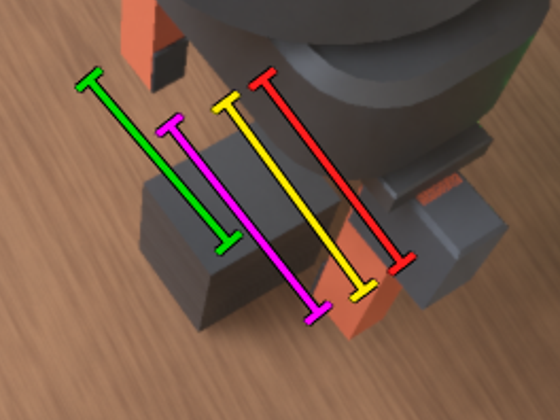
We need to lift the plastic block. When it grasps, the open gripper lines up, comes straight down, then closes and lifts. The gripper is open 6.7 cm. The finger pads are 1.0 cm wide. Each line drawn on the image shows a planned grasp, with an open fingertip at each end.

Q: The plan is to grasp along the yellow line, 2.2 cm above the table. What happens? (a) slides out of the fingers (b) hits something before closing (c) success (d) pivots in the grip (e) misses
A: c
